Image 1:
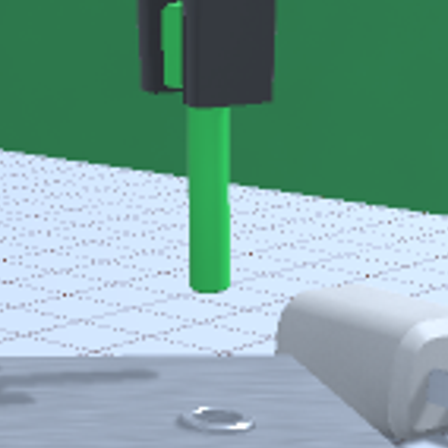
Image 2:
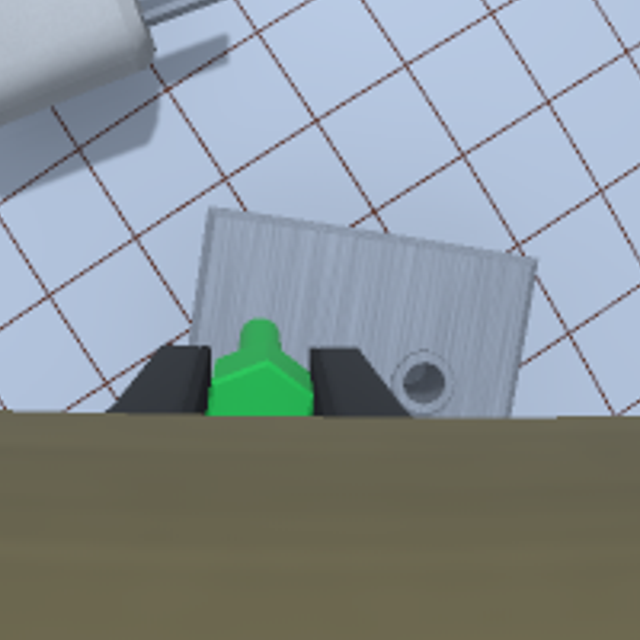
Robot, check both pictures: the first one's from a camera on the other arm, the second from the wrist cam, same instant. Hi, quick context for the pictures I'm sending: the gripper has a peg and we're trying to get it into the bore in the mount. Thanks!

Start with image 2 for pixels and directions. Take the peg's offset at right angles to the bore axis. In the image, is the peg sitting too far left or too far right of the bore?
Left
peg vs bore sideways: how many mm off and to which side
28 mm, left
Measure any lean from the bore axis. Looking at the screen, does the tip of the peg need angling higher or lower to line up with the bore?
Lower
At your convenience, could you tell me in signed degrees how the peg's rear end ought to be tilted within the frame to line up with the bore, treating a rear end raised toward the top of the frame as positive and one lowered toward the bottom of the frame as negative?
+5°
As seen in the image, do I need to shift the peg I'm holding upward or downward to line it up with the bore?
downward
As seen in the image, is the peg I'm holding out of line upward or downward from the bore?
upward
